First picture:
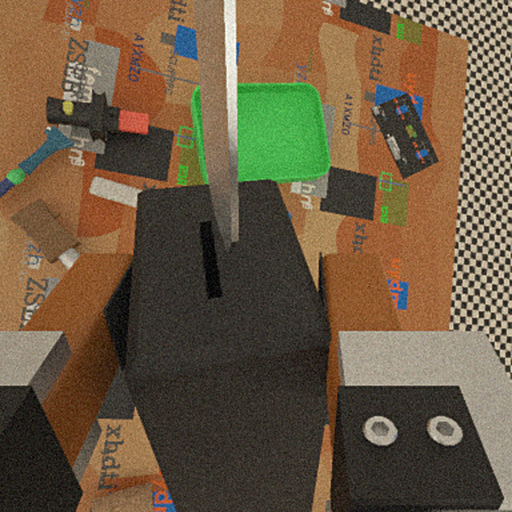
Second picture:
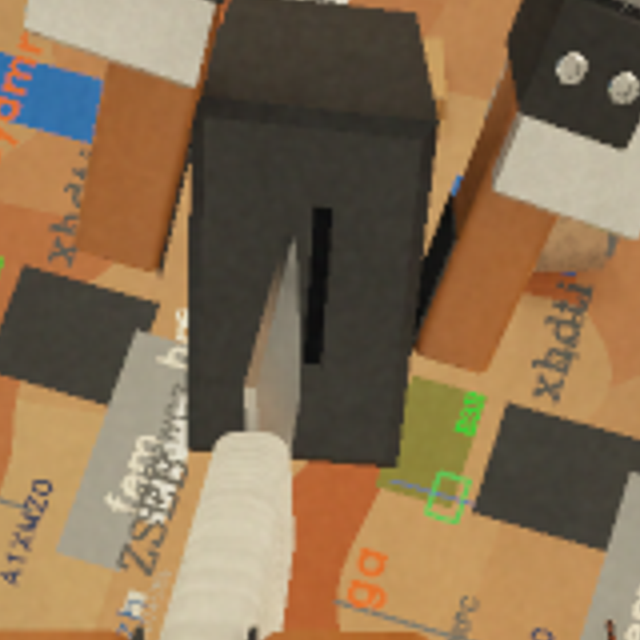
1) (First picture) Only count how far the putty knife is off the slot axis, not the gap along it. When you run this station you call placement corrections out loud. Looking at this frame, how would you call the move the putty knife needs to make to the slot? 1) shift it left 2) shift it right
1

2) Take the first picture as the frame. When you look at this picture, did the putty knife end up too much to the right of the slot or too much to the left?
right

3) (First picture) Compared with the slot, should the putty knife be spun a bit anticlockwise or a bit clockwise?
clockwise

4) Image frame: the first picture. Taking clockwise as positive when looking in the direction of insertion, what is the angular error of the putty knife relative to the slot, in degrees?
-6°

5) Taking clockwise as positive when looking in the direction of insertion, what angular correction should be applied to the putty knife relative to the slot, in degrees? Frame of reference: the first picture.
6°

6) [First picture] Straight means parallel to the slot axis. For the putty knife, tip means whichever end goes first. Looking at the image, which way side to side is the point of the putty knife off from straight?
Left

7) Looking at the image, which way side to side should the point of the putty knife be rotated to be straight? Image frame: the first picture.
Right

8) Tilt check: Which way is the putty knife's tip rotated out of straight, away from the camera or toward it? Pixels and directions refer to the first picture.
The tip is rotated 3° away from the camera.

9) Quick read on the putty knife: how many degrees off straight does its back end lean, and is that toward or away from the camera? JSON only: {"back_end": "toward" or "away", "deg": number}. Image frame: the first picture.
{"back_end": "toward", "deg": 3}

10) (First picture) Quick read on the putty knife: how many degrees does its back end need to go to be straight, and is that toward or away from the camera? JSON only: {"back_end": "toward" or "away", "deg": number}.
{"back_end": "away", "deg": 3}
